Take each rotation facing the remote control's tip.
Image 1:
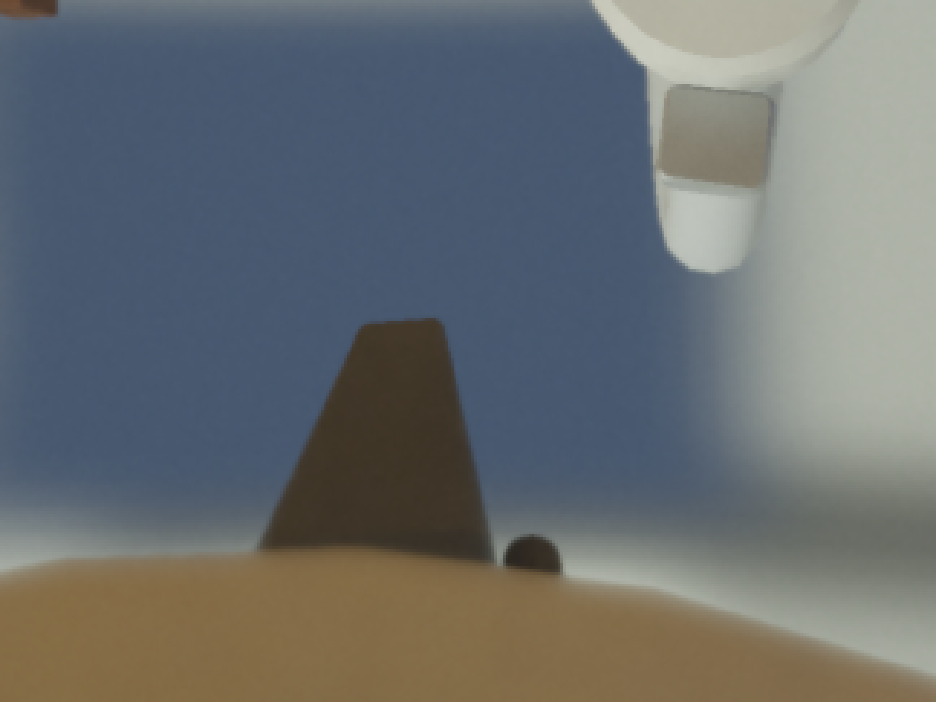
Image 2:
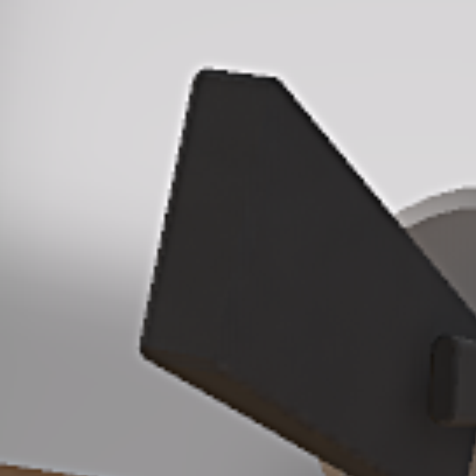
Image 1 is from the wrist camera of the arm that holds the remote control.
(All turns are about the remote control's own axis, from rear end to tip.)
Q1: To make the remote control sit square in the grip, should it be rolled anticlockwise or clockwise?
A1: anticlockwise
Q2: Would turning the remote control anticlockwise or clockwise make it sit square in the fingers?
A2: anticlockwise
